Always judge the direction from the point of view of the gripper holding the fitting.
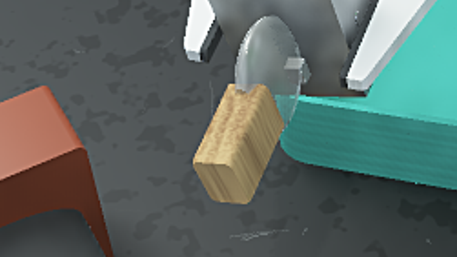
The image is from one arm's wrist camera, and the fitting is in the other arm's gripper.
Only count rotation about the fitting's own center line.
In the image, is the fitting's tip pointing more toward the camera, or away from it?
Toward

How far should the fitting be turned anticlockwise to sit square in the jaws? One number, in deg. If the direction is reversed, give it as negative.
+12

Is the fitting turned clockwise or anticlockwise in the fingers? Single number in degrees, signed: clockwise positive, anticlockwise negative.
+12
